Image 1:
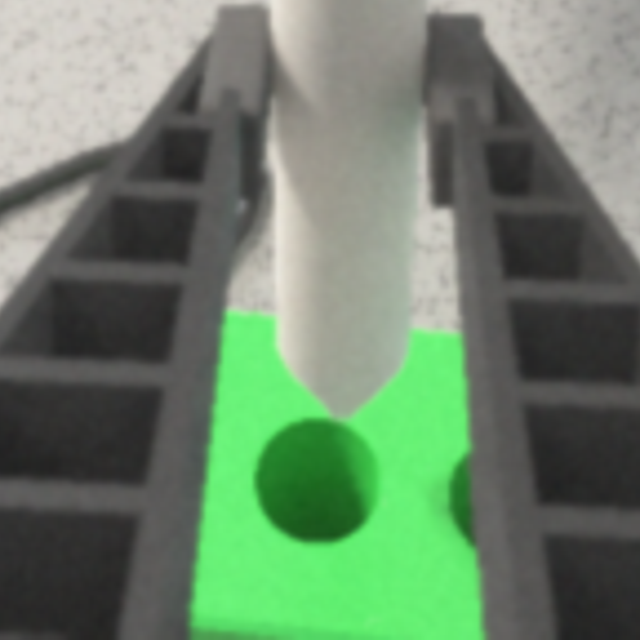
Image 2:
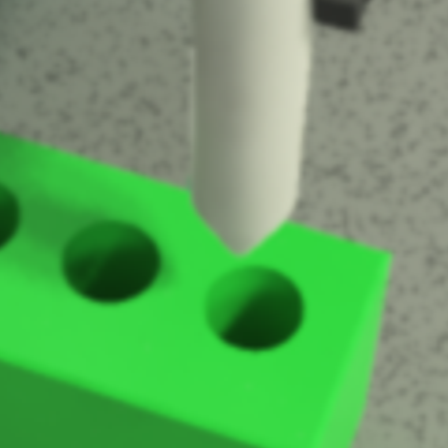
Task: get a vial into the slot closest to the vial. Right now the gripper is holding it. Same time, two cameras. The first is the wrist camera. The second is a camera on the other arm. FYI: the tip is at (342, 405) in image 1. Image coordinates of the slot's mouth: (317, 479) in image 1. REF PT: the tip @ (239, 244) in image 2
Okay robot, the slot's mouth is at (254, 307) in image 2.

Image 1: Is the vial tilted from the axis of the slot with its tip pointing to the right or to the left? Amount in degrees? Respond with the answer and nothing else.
0°

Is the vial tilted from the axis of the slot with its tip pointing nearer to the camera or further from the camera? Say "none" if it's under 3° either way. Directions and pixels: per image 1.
none
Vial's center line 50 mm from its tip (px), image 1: (346, 158)
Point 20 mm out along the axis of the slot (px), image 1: (318, 396)
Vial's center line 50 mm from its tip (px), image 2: (250, 56)
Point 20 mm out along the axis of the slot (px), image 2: (258, 245)
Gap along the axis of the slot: 18.5 mm
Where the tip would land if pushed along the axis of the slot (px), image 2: (236, 302)
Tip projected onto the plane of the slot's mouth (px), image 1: (340, 481)

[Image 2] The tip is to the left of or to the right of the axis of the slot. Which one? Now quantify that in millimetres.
Left, 3.2 mm

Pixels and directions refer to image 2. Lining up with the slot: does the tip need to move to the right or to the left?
Right
